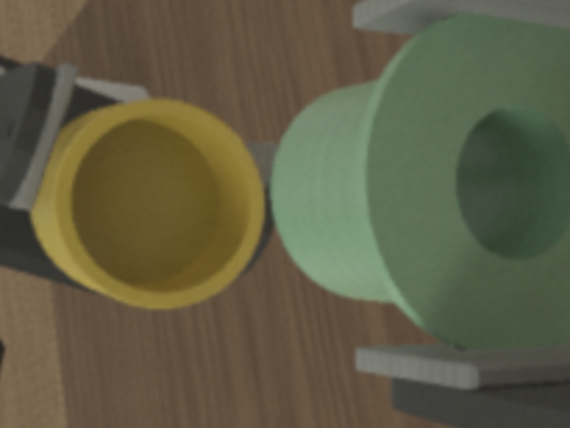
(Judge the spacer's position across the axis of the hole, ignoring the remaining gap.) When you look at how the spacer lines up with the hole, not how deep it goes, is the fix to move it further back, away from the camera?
No
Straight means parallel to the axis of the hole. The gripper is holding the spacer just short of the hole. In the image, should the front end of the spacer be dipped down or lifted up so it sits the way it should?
up
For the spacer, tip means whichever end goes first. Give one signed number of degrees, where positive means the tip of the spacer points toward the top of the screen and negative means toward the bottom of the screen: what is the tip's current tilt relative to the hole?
-3
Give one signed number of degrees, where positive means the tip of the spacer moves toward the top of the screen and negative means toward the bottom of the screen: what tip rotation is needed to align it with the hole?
3
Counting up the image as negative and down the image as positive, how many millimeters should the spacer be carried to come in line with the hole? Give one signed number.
+3 mm
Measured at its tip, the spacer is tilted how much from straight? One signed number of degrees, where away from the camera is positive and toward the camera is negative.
-5°
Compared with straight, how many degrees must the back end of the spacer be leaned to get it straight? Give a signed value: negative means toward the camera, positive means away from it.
-5°
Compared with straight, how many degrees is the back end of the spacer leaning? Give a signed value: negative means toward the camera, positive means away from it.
+5°
